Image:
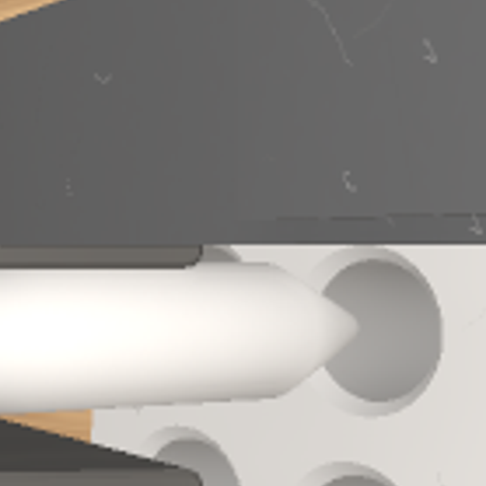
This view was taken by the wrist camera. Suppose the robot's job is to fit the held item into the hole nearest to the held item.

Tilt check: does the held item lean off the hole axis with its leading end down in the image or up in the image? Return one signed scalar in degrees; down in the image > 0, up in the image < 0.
0

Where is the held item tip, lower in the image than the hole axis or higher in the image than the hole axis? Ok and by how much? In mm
0 mm
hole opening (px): [364, 330]
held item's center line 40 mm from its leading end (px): [67, 336]
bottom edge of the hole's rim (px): [368, 402]
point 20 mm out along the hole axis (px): [235, 335]
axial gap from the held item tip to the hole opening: 3 mm
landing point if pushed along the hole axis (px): [361, 327]
